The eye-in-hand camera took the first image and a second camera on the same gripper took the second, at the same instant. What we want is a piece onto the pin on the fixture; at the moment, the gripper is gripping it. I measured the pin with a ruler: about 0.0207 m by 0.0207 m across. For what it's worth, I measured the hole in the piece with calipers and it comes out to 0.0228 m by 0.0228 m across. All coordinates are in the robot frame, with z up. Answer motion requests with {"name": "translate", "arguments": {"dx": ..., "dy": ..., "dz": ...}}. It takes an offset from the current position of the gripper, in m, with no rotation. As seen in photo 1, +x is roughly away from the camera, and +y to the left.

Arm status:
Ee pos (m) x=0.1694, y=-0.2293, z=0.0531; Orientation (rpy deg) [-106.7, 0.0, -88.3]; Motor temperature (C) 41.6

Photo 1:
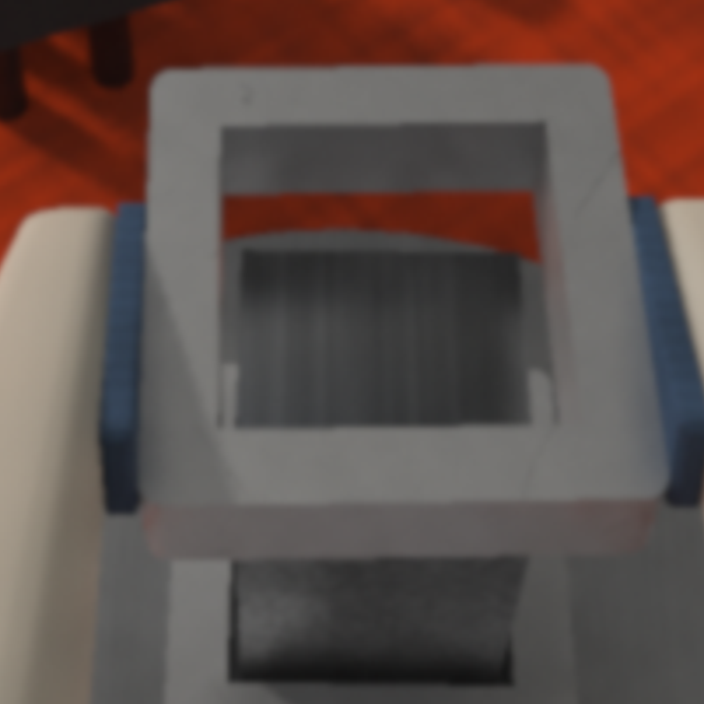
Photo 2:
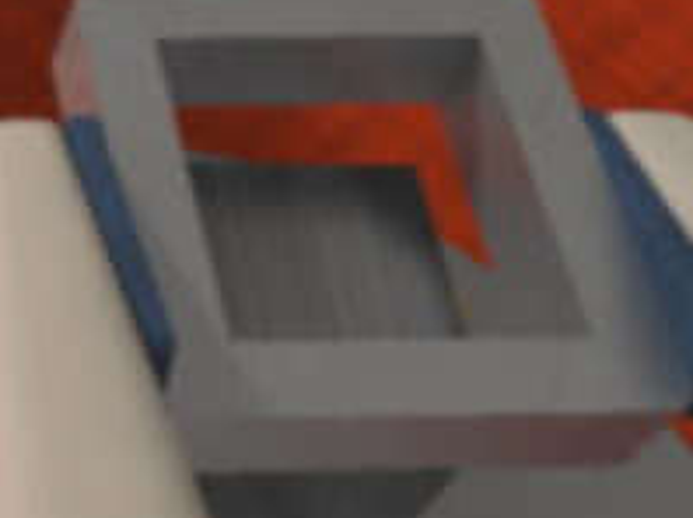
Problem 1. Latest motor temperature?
41.6 C

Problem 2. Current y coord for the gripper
-0.2293

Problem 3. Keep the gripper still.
{"name": "translate", "arguments": {"dx": 0.0000, "dy": 0.0000, "dz": 0.0000}}

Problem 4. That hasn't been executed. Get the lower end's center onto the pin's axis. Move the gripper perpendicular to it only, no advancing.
{"name": "translate", "arguments": {"dx": -0.0016, "dy": 0.0001, "dz": 0.0000}}
